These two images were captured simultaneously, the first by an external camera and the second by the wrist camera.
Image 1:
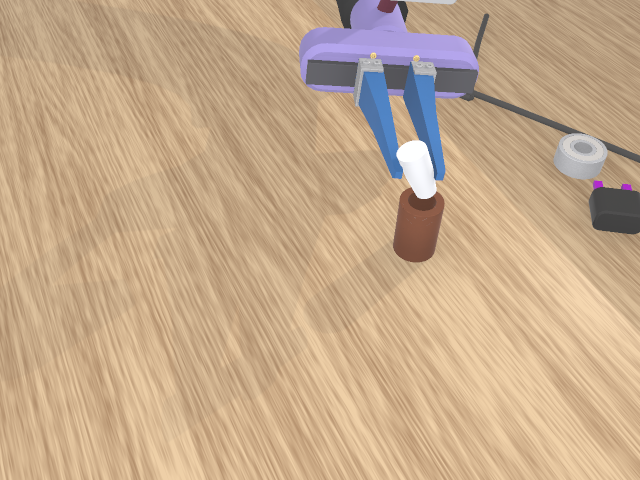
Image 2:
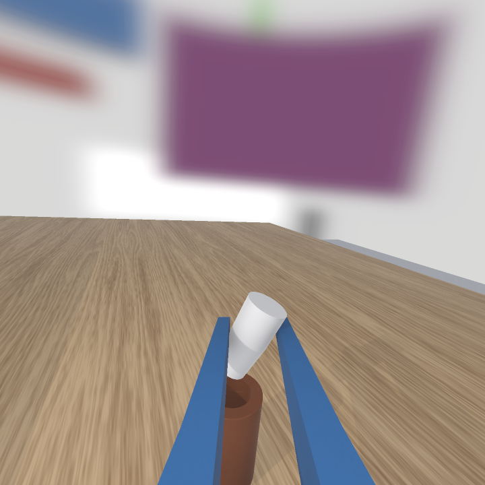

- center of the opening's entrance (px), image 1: (422, 200)
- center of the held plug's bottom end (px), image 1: (426, 191)
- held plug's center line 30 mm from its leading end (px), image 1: (414, 159)
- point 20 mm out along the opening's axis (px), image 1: (426, 179)
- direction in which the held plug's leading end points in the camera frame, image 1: [0.36, 0.64, 0.68]
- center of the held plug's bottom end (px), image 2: (231, 367)
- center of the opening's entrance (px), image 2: (231, 391)
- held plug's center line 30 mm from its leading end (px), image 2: (259, 318)
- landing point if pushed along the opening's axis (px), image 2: (229, 387)
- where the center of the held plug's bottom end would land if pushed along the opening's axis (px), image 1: (423, 203)
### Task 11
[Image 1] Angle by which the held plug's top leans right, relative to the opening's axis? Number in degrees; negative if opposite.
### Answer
-21
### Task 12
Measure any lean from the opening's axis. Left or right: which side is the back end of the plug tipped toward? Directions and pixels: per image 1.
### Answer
Left
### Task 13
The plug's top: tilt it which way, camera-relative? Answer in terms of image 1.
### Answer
Away from the camera.
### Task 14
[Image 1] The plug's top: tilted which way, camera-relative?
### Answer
Toward the camera.
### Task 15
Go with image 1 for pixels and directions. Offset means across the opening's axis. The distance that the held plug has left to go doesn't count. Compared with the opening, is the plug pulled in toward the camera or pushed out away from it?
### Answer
Pulled in
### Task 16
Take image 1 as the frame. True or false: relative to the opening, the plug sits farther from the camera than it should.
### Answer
False
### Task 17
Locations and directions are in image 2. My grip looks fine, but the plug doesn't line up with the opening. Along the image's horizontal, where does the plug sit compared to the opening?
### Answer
To the left of it.
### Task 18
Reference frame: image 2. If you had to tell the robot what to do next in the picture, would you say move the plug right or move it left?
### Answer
I'd say move it right.
